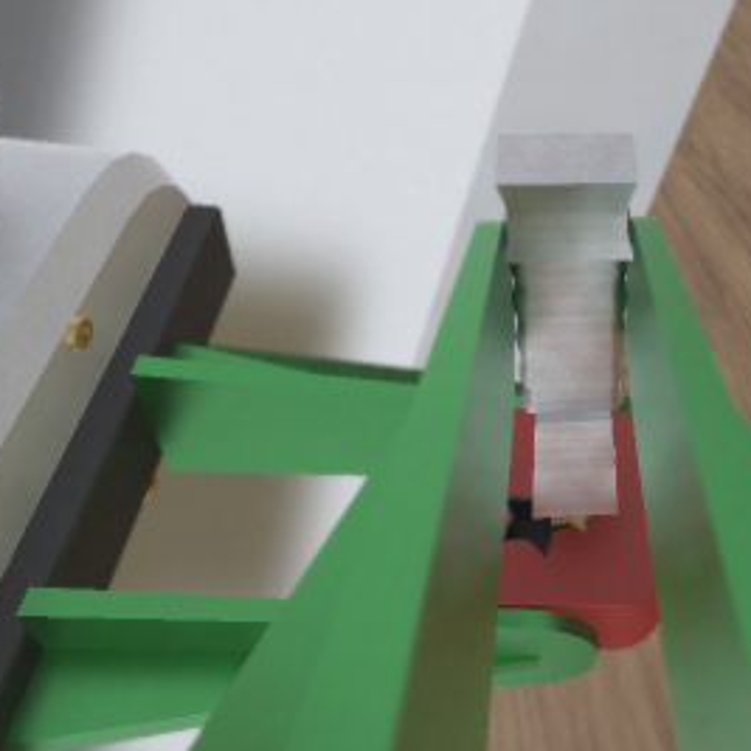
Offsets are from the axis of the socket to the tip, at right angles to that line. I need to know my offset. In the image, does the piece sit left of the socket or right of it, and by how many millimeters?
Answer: Right of it, 5.7 mm
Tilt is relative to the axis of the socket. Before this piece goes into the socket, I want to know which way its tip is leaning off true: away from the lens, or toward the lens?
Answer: Toward the lens
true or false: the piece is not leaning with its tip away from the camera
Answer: true
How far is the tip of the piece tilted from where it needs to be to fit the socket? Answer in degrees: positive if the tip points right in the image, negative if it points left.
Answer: +2°
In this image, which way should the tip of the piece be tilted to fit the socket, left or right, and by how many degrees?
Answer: Left, 2 degrees
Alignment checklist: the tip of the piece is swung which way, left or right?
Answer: right
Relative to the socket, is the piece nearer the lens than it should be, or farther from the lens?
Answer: Farther
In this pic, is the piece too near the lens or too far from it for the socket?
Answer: Too far
